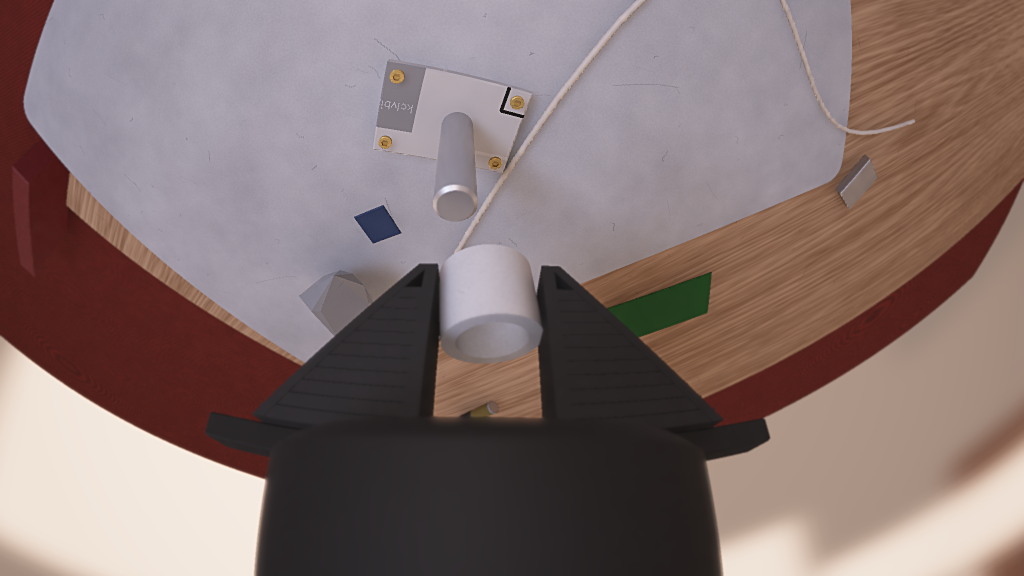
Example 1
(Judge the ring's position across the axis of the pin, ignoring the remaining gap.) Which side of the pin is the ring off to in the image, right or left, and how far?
Right, 8 mm
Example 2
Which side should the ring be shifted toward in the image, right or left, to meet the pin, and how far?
Left, 8 mm
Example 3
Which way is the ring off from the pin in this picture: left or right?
right
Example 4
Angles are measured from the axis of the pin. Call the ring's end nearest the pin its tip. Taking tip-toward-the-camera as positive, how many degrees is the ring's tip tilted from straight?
5.0 degrees
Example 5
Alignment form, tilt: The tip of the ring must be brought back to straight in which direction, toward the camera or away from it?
The tip must be brought back 5.0° away from the camera.
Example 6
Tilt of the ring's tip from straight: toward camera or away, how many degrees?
Toward, 5.0°
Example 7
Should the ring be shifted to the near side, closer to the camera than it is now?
Yes
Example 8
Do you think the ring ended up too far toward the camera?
No
